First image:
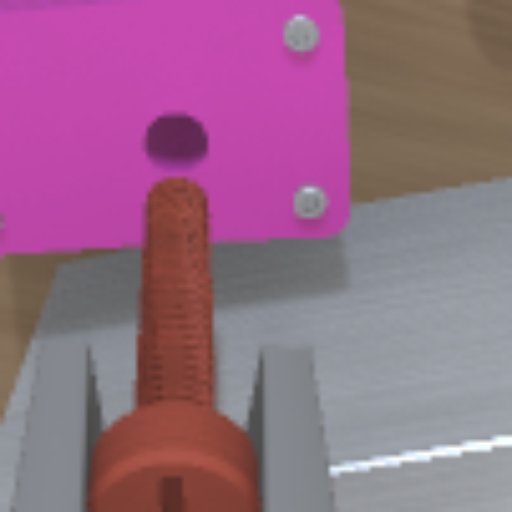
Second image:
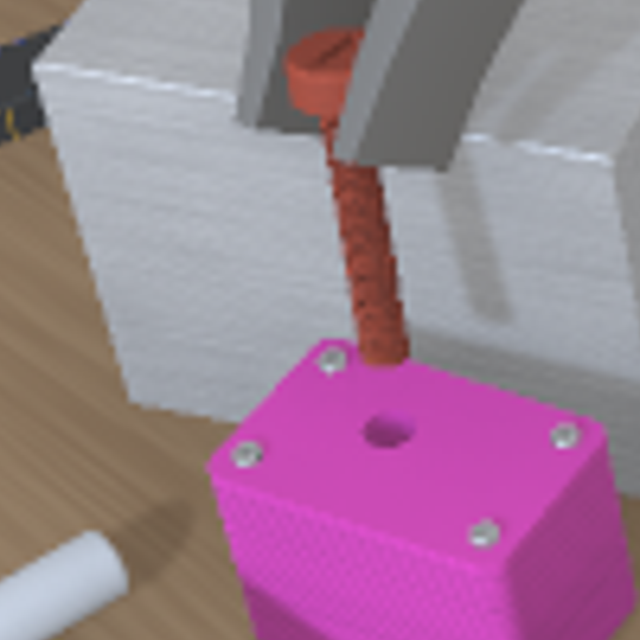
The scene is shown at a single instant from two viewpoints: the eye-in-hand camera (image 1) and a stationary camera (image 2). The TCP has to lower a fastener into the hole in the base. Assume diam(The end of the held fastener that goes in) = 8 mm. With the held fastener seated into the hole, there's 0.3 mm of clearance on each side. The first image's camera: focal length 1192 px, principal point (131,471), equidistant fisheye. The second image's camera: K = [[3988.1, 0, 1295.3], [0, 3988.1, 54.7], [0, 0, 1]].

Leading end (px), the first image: (176,202)
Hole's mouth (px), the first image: (176,143)
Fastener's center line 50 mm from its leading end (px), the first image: (174,472)
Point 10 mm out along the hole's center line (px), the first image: (170,169)
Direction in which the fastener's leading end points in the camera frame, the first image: [0.03, -0.67, 0.74]
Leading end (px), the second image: (385,356)
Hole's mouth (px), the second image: (389,429)
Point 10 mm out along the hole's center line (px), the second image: (379,384)
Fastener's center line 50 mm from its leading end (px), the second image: (340,87)
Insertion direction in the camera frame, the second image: [0.03, 0.77, 0.63]
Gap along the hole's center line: 12.7 mm
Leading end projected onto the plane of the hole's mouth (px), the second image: (399,413)
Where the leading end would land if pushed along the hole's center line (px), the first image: (183,168)
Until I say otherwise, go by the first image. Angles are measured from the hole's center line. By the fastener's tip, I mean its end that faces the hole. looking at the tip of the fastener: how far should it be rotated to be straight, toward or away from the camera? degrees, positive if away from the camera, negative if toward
+7°
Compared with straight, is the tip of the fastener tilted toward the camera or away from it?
The tip is tilted 7° toward the camera.
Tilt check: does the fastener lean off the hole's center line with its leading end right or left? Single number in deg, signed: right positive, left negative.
-5
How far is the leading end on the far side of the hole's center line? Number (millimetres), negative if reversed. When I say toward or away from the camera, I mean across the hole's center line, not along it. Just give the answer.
3.3
